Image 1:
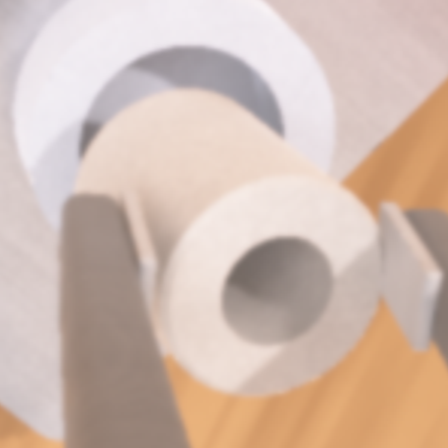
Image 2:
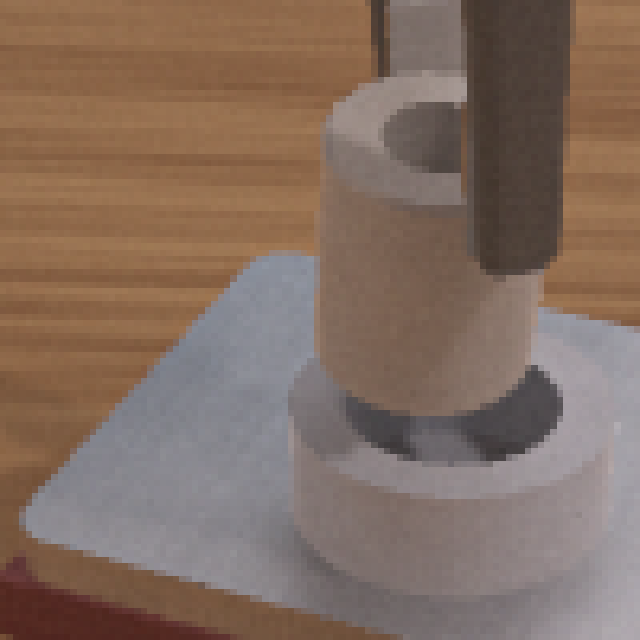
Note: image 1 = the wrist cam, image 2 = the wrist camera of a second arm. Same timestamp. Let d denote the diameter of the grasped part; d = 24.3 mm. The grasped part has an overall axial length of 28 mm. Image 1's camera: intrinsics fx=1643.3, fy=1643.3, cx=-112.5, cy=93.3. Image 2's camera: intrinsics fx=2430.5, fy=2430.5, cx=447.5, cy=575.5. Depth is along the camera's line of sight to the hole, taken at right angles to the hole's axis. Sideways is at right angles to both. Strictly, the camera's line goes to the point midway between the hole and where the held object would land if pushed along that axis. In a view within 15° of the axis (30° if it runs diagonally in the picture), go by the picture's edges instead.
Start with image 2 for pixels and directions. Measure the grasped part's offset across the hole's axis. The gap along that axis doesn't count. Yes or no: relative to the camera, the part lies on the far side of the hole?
Yes

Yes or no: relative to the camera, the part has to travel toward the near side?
Yes

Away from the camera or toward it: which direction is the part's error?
Away from the camera.

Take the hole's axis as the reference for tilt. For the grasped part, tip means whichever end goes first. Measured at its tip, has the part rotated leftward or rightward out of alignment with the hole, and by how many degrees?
Leftward, 3°

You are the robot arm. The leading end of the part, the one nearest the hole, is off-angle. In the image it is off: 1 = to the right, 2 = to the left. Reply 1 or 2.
2

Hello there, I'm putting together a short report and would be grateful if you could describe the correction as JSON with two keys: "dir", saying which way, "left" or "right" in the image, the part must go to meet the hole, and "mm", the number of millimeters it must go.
{"dir": "right", "mm": 3}

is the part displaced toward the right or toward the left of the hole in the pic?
toward the left

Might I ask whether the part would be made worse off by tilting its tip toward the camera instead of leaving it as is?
No

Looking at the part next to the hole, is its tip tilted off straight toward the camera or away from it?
Its tip is tilted off away from the camera.

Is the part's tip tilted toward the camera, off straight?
No.
